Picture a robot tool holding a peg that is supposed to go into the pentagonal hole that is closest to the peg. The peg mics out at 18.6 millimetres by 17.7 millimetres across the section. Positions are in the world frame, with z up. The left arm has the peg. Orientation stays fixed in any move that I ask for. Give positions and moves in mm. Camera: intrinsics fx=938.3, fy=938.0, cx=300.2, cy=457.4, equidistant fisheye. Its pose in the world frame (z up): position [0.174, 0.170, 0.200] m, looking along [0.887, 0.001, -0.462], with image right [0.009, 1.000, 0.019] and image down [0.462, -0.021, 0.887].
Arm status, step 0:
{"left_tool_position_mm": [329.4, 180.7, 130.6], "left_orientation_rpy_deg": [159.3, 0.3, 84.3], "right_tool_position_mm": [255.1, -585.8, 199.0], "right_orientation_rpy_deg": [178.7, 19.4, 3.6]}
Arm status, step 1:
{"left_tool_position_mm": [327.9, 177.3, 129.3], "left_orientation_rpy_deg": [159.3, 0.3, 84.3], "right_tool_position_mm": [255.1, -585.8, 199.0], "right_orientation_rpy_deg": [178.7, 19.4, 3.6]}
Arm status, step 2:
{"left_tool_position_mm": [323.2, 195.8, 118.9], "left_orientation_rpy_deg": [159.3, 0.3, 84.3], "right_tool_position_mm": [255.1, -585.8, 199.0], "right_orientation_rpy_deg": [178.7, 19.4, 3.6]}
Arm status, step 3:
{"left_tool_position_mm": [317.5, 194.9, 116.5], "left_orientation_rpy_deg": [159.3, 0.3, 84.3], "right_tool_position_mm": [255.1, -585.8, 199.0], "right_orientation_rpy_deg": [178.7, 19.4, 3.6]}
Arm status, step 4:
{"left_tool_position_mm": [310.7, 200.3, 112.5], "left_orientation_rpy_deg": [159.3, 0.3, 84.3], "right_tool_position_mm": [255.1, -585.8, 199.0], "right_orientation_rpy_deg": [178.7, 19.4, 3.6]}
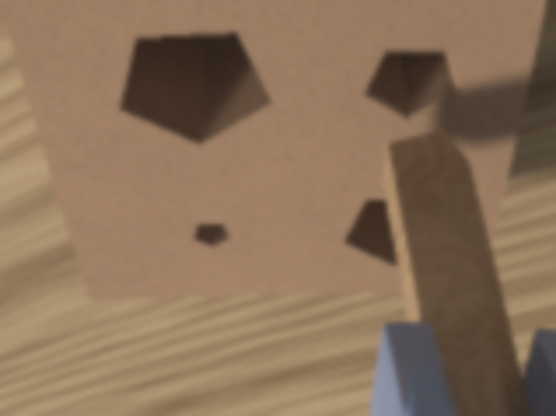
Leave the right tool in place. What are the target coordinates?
[255.1, -585.8, 199.0]
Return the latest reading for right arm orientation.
[178.7, 19.4, 3.6]
